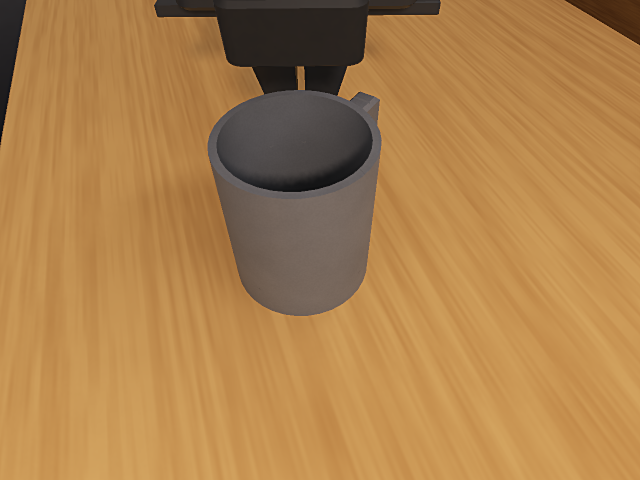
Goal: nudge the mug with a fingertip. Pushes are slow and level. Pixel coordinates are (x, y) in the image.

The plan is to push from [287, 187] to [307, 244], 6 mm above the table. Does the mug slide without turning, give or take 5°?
Yes

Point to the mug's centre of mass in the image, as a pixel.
[307, 207]
